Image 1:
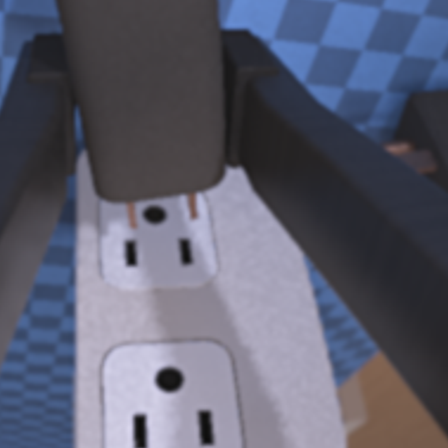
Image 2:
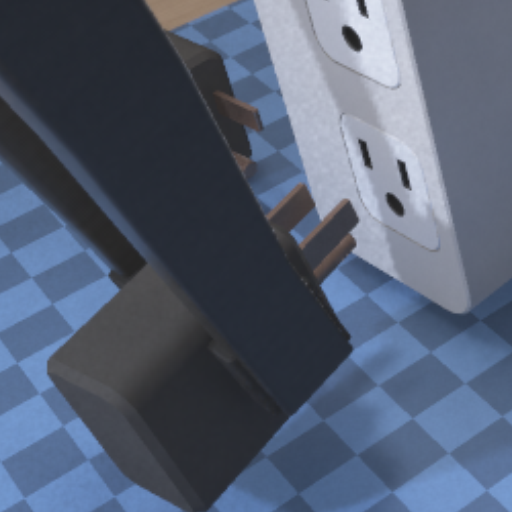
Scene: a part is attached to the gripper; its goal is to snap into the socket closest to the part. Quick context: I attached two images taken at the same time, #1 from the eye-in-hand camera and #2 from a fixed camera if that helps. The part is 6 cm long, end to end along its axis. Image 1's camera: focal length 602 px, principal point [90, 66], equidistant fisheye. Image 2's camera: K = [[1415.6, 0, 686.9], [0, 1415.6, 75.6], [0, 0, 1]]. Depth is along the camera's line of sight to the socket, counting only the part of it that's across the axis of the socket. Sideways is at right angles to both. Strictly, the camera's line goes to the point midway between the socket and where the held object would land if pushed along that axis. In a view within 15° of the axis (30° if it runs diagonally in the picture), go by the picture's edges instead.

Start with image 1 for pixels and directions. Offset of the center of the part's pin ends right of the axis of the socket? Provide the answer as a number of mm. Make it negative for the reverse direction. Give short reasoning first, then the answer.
Tip at [159, 198], socket at [156, 234]
Gap along the axis ≈ 13.7 mm
Pushed straight in, it lands at [155, 234]
Its miss has a component of 0.9 px left
Scale that way ≈ 4.24 px/mm
Offset = 0.9 / 4.24 = 0.2 mm
So: -0.2
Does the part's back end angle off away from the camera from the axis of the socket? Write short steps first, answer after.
If it were straight, the part would be seen about 39° from end-on
It's seen about 46° from end-on
Its back end leans 46 - 39 = 7° away from the camera, so its tip points toward the camera
So: yes
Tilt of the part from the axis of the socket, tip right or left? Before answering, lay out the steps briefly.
Tip at [159, 198]
30 mm back along its center line: [145, 83]
If it were straight, that would be at [170, 95]
The difference has a component of 25.8 px left
At about 5.35 px/mm, that's 25.8 / 5.35 = 4.8 mm
Its back end leans asin(4.8 / 30) = 9° that way, so its tip points right
So: right
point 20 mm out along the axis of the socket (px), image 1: [162, 179]
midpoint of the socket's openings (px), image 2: [389, 183]
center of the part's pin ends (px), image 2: [339, 218]
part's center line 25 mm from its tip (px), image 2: [255, 305]
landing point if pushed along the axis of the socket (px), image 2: [390, 183]
